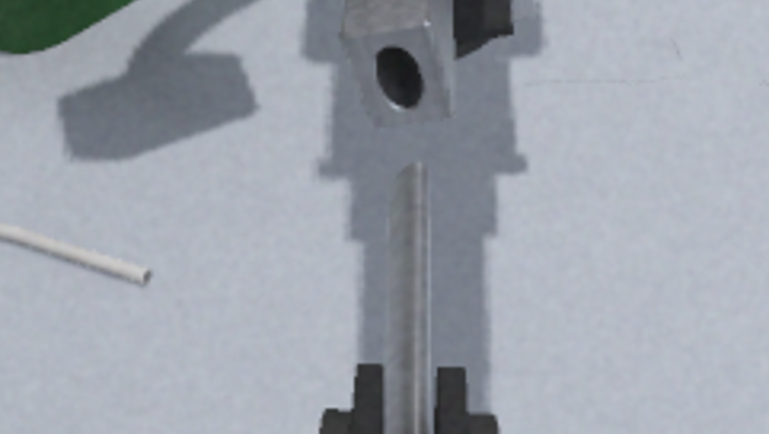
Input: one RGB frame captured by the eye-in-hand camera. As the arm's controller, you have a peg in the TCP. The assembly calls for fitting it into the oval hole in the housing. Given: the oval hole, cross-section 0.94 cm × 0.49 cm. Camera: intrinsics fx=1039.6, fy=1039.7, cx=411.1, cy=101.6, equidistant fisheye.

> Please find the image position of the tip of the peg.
(409, 186)
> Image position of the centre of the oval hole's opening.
(399, 79)
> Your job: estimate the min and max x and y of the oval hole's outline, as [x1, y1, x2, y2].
[375, 48, 422, 109]
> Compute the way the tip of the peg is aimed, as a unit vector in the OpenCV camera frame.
[0.01, -0.72, 0.69]
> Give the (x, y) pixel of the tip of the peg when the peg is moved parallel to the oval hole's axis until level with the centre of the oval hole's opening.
(410, 110)
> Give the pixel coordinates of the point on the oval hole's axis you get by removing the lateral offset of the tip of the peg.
(396, 155)
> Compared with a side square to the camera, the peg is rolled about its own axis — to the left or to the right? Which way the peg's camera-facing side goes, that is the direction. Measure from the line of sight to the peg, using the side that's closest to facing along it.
Right
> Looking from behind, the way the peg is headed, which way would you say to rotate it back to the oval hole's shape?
Counterclockwise.
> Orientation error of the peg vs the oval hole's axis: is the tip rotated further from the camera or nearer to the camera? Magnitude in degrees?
Nearer, 3 degrees
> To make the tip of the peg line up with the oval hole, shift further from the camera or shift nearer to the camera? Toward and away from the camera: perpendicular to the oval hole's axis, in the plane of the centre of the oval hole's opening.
Nearer
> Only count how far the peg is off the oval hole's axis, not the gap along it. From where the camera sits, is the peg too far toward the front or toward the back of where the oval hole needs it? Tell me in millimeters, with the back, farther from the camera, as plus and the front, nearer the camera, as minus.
+4.6 mm
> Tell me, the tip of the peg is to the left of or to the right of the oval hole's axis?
Right
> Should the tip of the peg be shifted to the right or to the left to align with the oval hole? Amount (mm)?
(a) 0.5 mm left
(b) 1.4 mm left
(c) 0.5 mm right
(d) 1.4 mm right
b
